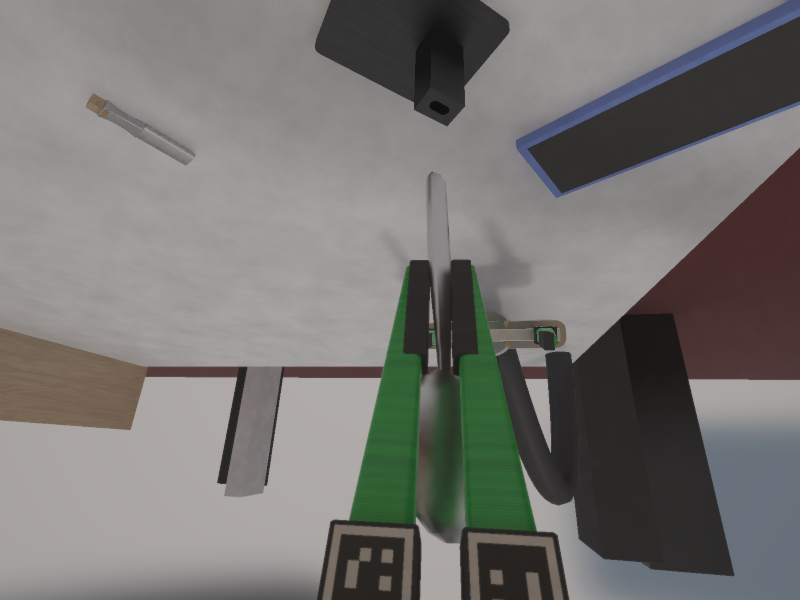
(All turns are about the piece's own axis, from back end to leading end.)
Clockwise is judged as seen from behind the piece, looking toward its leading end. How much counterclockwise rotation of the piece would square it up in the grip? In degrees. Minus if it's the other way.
29
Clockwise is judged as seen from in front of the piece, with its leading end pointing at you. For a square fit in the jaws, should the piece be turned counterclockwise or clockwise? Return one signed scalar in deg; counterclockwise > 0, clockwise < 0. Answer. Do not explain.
-29
